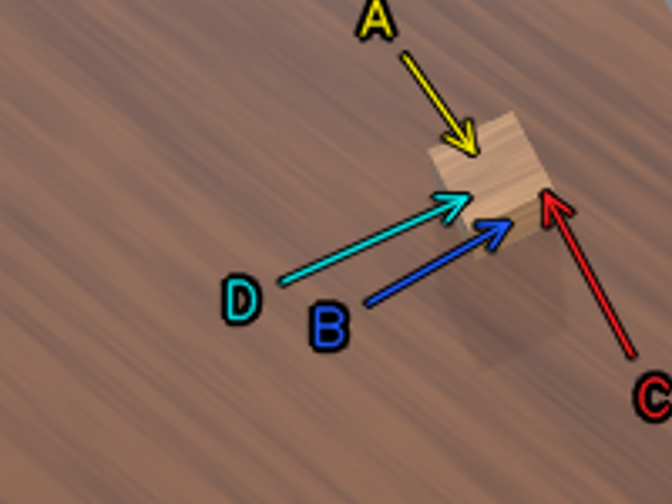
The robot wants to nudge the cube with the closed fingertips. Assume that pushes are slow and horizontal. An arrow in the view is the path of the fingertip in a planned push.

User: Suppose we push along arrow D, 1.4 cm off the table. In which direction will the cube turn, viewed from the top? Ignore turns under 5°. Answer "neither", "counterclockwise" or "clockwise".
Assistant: neither
